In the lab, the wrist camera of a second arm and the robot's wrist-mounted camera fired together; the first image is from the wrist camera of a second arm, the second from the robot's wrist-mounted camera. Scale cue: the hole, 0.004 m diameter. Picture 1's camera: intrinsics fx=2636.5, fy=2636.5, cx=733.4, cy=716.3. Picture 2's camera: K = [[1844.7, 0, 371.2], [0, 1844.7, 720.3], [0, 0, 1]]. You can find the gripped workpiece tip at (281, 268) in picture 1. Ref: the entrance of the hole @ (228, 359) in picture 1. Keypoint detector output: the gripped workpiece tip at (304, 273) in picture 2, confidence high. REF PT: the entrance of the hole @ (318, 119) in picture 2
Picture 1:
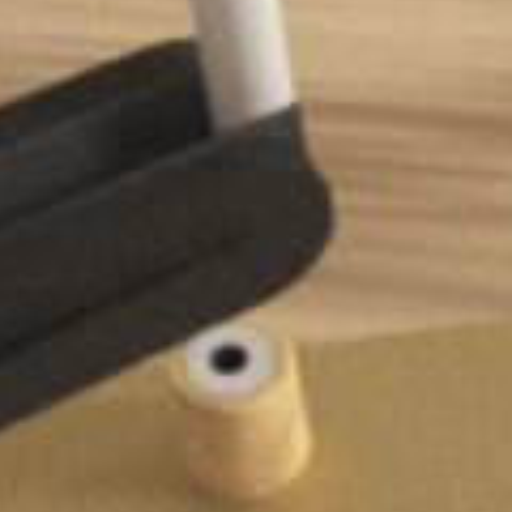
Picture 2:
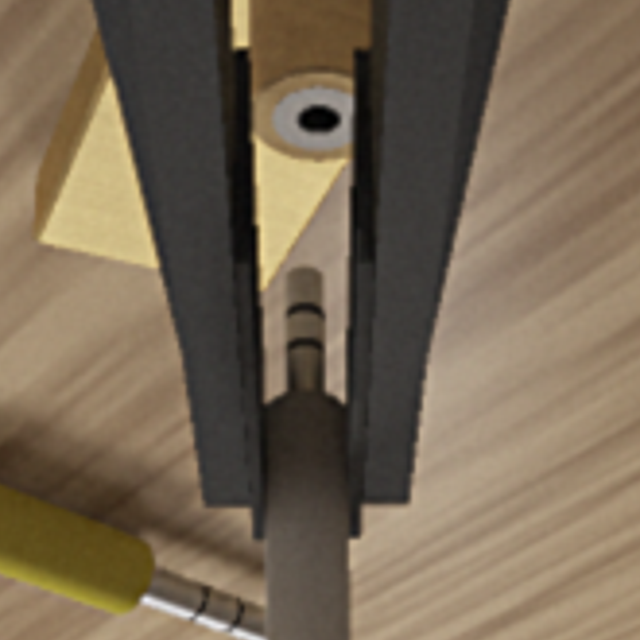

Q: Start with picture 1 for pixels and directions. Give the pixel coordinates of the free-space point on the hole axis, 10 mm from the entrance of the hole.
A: (214, 296)

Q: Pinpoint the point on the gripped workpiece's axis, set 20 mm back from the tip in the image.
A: (255, 125)

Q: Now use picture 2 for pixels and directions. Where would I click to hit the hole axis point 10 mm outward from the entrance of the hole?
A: (320, 214)

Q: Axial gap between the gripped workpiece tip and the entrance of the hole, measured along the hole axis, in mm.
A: 11.5 mm

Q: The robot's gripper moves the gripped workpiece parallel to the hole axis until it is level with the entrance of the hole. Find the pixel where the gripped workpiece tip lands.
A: (303, 167)

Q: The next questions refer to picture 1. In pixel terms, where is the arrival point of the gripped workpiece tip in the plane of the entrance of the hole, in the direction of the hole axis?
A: (295, 341)

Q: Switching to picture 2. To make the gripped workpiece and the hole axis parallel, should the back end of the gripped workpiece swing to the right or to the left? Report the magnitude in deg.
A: 0°

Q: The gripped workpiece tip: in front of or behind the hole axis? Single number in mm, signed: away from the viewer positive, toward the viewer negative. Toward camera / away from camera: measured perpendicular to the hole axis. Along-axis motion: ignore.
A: 6.5

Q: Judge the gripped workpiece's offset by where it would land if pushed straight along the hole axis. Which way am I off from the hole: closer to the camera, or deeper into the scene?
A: Deeper into the scene.

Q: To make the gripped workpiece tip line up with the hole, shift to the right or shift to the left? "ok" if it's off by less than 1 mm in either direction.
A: right

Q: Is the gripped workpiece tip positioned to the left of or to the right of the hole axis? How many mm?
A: left, 1.4 mm
